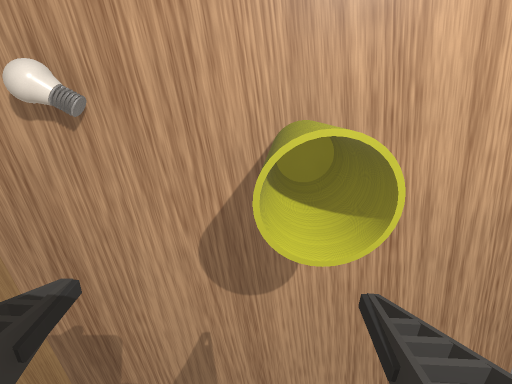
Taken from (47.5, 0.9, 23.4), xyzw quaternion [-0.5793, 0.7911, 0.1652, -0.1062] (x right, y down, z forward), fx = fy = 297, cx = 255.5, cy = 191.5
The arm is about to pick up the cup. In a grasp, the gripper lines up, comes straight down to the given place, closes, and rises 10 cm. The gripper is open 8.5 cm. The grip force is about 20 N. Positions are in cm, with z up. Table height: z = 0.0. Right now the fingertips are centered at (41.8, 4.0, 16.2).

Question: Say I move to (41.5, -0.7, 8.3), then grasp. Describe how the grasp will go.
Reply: It's held firmly, and lifts cleanly.
